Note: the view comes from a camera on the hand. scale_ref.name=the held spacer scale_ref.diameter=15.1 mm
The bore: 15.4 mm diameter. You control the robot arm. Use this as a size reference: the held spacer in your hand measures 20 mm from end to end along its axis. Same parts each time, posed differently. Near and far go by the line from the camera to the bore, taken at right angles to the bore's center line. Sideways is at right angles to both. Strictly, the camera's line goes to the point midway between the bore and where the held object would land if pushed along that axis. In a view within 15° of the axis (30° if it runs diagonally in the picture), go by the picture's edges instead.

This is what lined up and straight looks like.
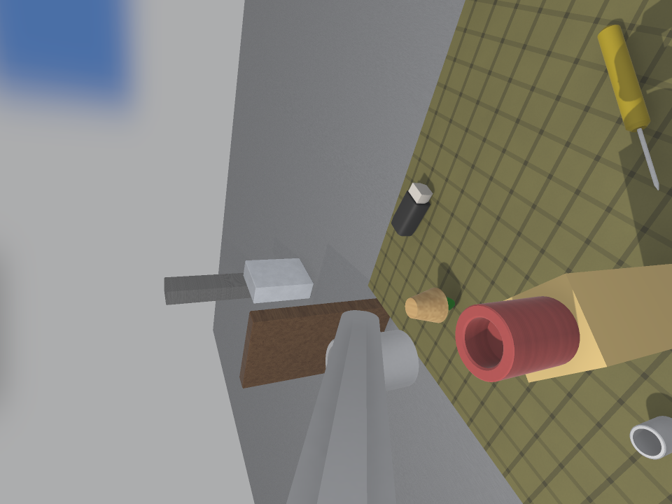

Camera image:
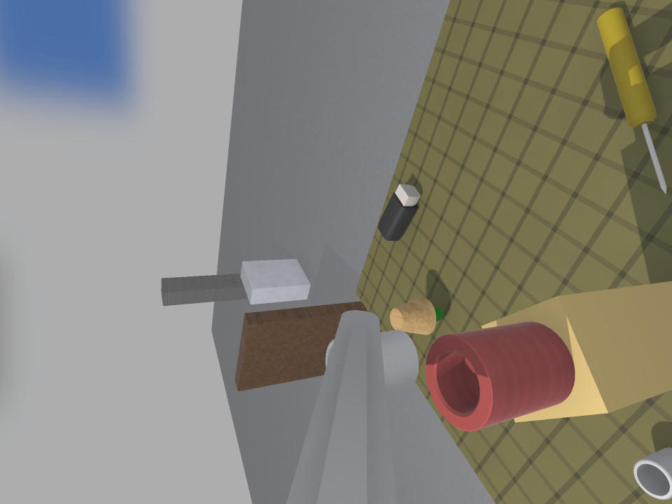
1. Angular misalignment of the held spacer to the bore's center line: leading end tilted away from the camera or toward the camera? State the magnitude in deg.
0°

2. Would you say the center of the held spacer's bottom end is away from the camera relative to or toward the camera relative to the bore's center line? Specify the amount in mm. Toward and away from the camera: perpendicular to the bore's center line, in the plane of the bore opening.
away, 11.1 mm

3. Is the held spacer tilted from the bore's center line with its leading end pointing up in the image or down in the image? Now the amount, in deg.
0°

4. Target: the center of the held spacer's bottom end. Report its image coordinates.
(401, 357)

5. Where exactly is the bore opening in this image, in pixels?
(454, 382)

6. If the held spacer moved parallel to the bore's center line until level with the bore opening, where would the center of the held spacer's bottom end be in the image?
(420, 354)

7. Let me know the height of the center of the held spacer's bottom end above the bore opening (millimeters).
6.5 mm

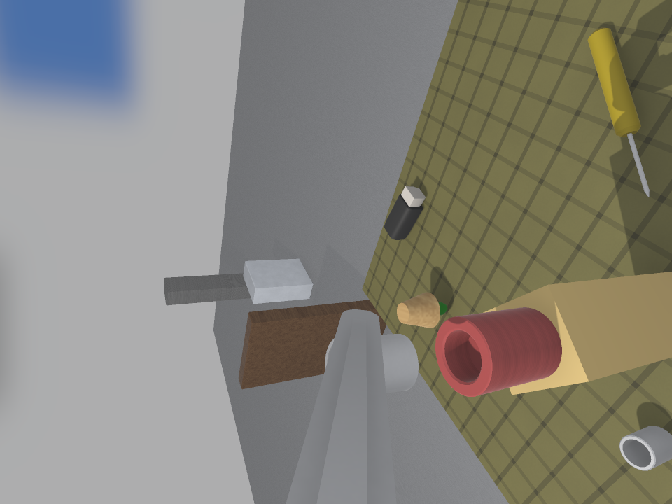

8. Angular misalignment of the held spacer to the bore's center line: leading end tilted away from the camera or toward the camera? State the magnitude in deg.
away, 3°

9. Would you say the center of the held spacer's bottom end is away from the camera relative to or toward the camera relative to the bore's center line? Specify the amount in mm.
toward, 1.0 mm

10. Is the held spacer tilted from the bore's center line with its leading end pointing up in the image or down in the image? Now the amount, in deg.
down, 4°

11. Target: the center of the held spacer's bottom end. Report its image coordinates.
(400, 361)

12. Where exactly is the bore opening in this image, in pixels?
(460, 356)

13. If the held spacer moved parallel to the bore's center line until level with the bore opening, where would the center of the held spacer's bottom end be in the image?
(461, 350)

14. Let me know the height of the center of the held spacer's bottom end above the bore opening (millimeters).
21.9 mm

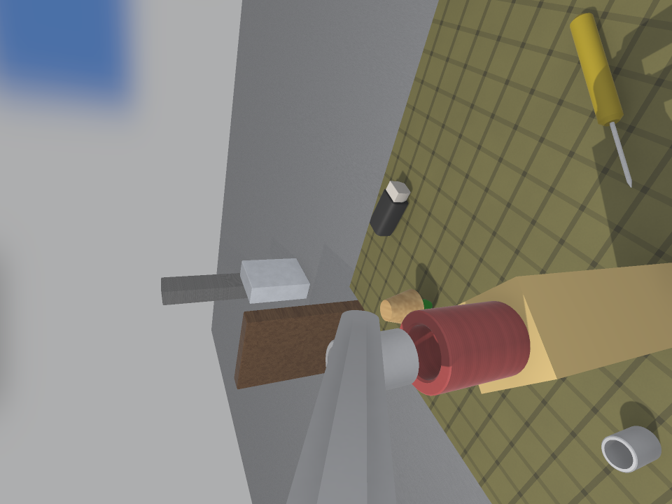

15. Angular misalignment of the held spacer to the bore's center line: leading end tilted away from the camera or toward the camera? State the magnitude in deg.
toward, 1°

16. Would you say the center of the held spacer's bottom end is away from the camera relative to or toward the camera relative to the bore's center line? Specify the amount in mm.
0.0 mm

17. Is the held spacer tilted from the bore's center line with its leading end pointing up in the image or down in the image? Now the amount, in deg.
up, 2°

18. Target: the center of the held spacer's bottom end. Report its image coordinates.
(401, 356)

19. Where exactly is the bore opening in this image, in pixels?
(421, 352)

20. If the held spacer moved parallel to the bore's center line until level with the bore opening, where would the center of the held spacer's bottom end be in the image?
(421, 352)

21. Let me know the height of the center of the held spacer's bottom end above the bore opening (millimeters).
6.8 mm

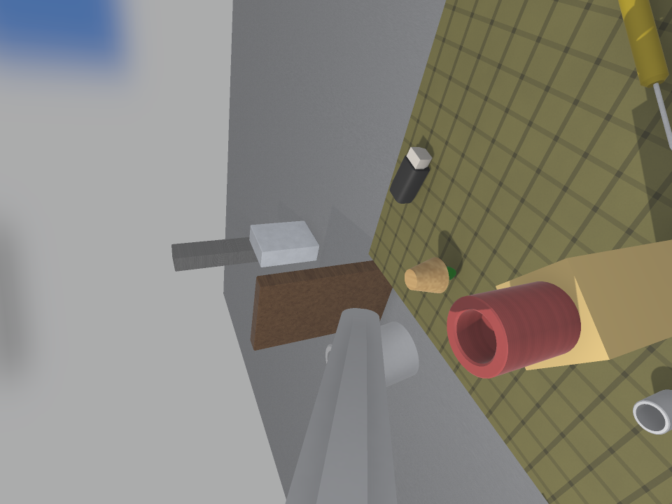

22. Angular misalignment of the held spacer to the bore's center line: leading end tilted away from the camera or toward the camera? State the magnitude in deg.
toward, 5°

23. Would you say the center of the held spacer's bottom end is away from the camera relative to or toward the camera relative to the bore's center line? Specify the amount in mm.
away, 3.7 mm

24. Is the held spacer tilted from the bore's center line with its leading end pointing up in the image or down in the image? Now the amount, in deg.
up, 6°

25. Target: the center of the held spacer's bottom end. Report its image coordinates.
(402, 348)

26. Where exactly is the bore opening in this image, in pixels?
(473, 337)

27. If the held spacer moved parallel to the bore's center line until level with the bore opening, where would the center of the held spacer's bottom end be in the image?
(463, 332)

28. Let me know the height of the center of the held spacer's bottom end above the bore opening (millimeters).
21.7 mm

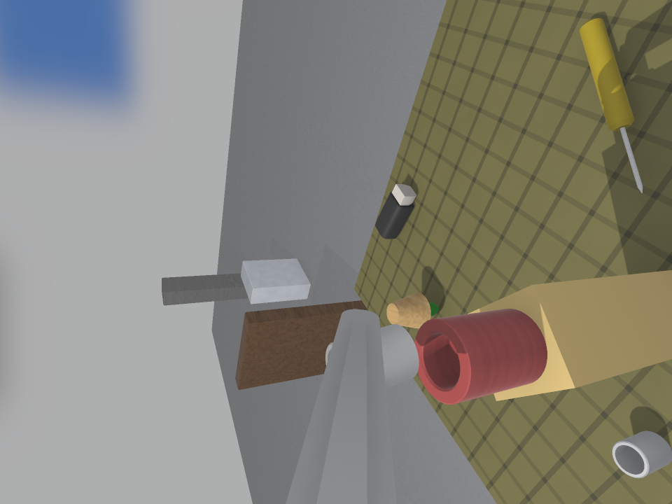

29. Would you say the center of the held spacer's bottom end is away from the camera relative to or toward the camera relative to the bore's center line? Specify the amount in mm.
away, 0.9 mm

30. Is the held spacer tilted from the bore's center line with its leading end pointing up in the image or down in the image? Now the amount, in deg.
up, 7°

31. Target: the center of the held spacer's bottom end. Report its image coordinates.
(401, 351)

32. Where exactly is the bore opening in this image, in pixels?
(438, 361)

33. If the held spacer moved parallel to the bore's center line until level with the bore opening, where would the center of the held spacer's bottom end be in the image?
(433, 345)

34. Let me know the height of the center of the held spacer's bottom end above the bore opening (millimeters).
11.1 mm
